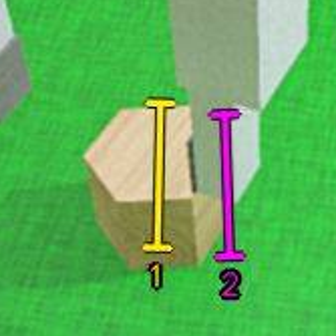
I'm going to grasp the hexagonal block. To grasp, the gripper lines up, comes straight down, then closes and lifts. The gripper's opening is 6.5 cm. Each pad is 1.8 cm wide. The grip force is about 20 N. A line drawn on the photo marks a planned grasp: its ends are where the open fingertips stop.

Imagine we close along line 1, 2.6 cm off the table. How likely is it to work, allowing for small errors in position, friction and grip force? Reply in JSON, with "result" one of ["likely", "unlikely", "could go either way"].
{"result": "likely"}
